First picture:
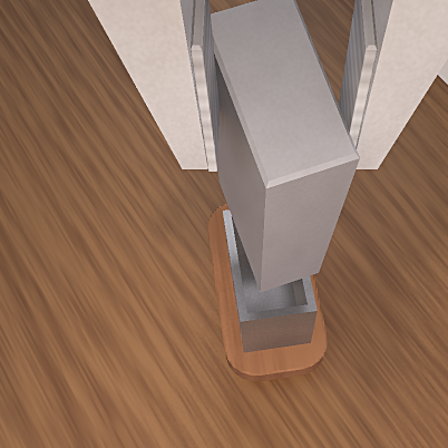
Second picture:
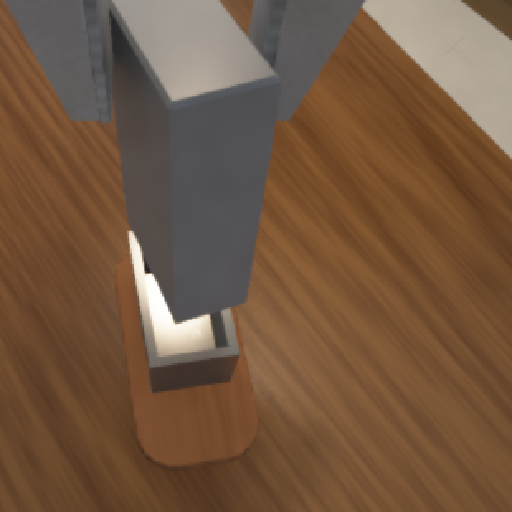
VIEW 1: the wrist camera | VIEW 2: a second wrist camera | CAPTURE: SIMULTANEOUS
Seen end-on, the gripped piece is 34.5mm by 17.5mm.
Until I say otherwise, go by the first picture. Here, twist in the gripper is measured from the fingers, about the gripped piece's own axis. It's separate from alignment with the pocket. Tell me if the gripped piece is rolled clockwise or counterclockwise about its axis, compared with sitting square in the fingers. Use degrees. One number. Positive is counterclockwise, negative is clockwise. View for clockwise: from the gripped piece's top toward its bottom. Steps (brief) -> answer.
Across its bottom, its midline runs from (242, 237) to (294, 219)
Square in the fingers, that would run from (240, 228) to (296, 228)
So it's rolled about 20° counterclockwise
Answer: 20
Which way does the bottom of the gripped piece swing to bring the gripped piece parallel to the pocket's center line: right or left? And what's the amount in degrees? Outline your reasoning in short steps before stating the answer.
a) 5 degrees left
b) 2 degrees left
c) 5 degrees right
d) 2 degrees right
Bottom at (268, 228)
50 mm back along its center line: (278, 100)
If it were straight, that would be at (269, 57)
The difference has a component of 8.6 px right
At about 5.38 px/mm, that's 8.6 / 5.38 = 1.6 mm
Its top leans asin(1.6 / 50) = 2° that way, so its bottom points left
Answer: d
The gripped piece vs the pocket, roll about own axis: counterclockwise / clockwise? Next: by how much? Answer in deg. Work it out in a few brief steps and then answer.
Across its bottom, its midline runs from (242, 237) to (294, 219)
Matched to the pocket, that would run from (240, 232) to (296, 224)
So it's rolled about 11° counterclockwise
Answer: Counterclockwise, 11 degrees
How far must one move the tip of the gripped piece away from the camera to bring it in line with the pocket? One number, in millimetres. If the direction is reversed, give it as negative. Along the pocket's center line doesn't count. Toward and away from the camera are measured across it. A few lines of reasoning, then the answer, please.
The first picture: bottom at (268, 228), pocket at (268, 258)
The second picture: bottom at (183, 261), pocket at (182, 290)
Let g be the gap along the axis, d the offset away from the first picture's camera, and s the offset to the right in the first picture
s ≈ 0.0 mm
In the first picture it looks 8.3 mm out along the axis: 0.56 g + 0.83 d = 8.3
In the second picture it looks 7.0 mm out along the axis: 0.46 g - 0.89 d - 0.05 s = 7.0
Solving: g = 15.0 mm, d = -0.1 mm
Answer: 0.1
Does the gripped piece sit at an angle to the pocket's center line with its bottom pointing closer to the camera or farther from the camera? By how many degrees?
Farther, 11 degrees
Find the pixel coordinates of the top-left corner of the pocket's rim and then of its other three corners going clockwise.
(231, 216), (287, 208), (307, 304), (247, 313)
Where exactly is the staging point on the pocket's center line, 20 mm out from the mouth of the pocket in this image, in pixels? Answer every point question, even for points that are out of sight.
(268, 216)
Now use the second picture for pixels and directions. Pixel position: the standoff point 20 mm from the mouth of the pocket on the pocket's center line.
(184, 251)
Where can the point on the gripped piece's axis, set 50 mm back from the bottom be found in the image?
(183, 54)
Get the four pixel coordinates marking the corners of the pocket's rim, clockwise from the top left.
(138, 238), (204, 229), (228, 346), (158, 357)
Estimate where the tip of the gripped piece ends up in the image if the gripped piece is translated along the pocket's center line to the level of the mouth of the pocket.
(182, 290)
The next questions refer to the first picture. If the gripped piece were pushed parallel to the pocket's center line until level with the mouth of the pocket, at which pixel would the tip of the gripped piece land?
(268, 259)
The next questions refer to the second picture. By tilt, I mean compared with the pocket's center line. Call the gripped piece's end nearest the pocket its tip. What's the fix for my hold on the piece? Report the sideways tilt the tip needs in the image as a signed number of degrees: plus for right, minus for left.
-2°
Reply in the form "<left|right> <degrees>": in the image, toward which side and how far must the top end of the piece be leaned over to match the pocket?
right 2
